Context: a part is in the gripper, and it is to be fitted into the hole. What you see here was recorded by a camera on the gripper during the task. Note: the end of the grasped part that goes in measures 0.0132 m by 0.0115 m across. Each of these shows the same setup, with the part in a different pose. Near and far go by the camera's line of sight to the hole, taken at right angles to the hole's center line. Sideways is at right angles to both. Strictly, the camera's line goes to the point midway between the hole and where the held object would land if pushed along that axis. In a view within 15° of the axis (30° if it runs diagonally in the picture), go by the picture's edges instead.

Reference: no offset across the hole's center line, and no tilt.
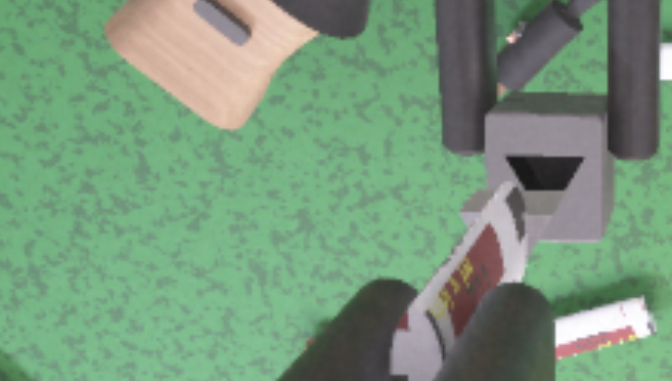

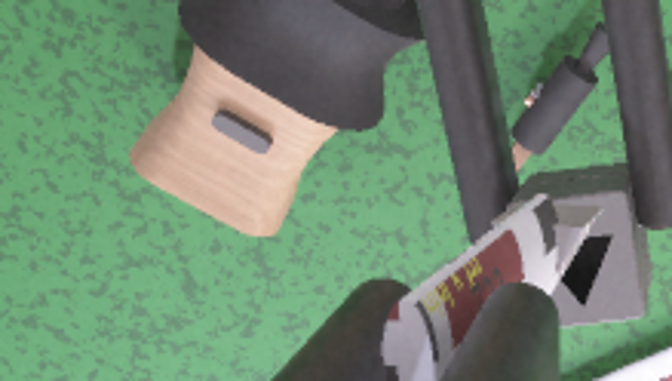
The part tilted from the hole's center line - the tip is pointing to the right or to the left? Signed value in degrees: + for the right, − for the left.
6

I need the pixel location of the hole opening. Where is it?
(576, 262)

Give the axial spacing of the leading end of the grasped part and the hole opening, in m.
0.014 m

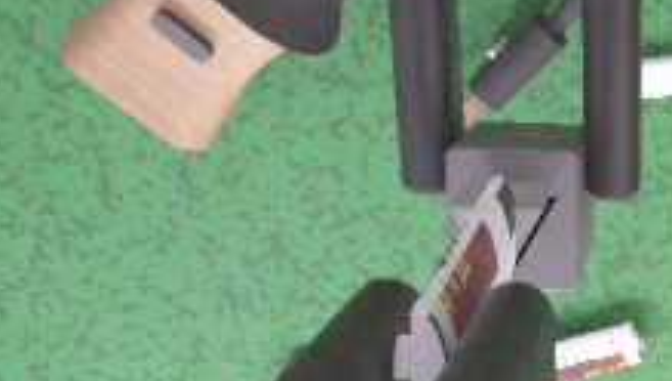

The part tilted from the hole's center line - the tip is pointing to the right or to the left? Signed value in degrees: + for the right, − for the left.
-2

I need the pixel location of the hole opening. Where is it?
(513, 221)

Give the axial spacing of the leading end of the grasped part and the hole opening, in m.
0.001 m

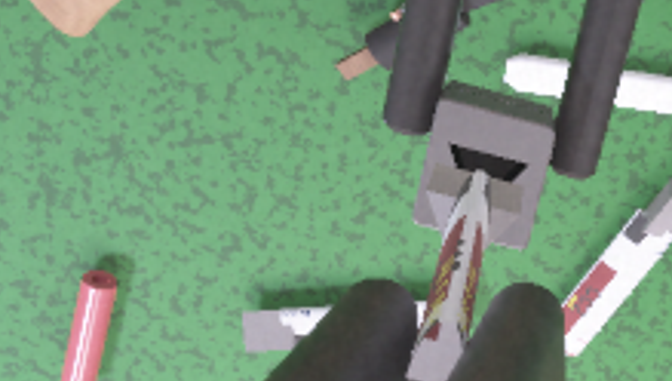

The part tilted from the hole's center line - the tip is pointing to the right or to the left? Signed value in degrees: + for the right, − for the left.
1

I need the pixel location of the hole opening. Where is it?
(483, 176)

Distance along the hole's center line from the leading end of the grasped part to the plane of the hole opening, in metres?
Can't tell exactly from nearly end-on: about 0.018 to 0.042 m. A look from the side would settle it.

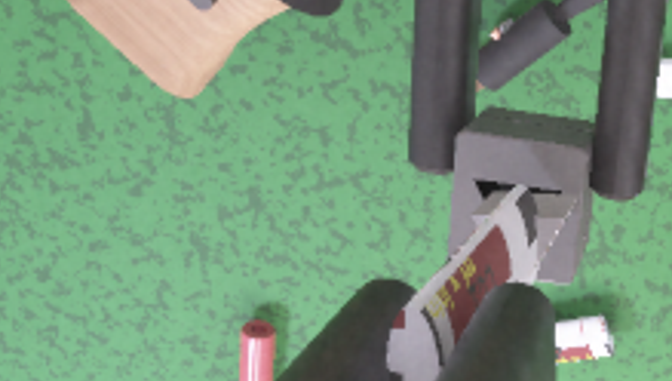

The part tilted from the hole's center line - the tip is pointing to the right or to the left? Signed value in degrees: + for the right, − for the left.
2

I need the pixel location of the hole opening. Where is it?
(515, 210)

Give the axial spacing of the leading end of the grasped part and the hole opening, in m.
0.003 m

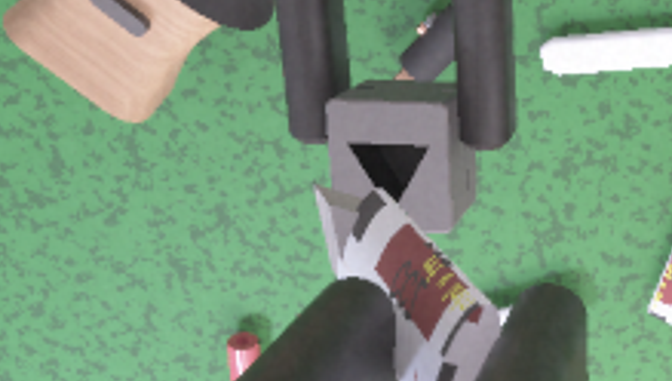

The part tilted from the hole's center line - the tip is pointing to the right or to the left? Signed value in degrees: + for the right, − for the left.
-24

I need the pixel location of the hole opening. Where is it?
(389, 167)

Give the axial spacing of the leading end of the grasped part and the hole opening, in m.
0.026 m

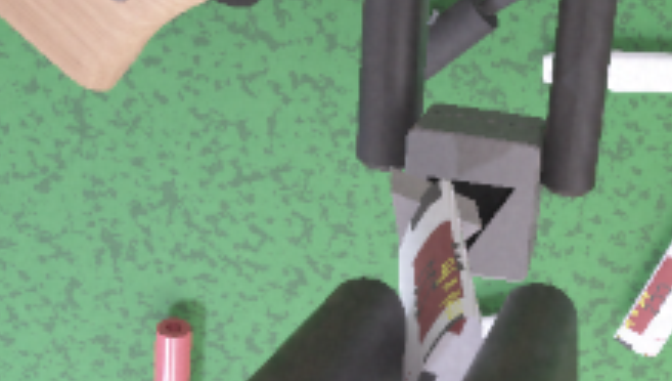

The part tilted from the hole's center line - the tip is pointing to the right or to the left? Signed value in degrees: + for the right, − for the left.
-9

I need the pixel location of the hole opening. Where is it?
(468, 207)

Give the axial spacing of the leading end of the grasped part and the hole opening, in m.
0.004 m

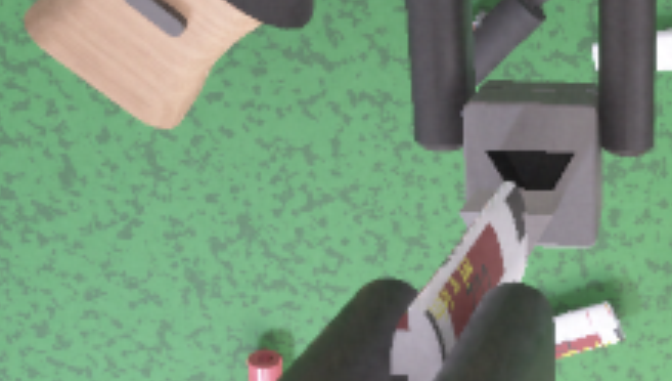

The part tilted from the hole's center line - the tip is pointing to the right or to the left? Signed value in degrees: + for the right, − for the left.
3

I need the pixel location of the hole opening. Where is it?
(530, 176)

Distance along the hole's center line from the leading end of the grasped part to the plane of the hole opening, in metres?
Can't tell exactly from nearly end-on: about 0.000 to 0.018 m. A look from the side would settle it.
